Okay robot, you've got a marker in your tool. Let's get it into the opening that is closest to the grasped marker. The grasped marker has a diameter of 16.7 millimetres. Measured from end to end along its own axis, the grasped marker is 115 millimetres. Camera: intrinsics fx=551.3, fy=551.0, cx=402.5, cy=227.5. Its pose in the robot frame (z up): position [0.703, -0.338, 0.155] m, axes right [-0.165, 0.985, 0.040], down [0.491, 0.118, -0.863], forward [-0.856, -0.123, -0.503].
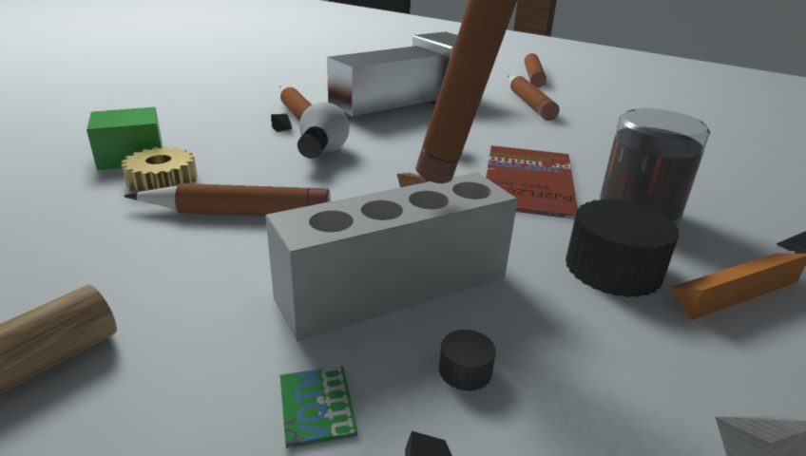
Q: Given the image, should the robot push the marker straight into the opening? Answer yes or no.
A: No. Tilt the marker's rear end 13.3 degrees to the left, pivoting on its lower end. Move the marker 1.2 mm to the left and 0.6 mm away from the viewer. Then guide it straight in.
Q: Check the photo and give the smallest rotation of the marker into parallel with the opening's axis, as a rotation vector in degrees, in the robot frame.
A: [13, 1, 0]
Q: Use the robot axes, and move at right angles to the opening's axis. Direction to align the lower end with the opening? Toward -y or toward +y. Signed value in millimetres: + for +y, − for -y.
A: -1.2
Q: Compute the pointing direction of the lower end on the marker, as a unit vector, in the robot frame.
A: [0.01, -0.23, -0.97]
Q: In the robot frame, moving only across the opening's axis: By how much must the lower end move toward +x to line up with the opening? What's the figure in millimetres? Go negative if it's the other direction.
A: -0.5
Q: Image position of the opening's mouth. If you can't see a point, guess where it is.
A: (428, 199)
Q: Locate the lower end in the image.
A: (433, 174)
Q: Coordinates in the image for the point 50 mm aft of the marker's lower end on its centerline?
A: (471, 62)
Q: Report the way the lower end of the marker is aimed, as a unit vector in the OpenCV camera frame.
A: [-0.27, 0.82, 0.51]
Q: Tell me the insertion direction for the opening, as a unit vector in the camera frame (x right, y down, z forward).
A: [-0.04, 0.86, 0.50]
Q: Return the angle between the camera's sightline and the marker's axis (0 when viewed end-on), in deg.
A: 65.8 degrees
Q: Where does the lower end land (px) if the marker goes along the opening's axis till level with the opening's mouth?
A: (431, 200)
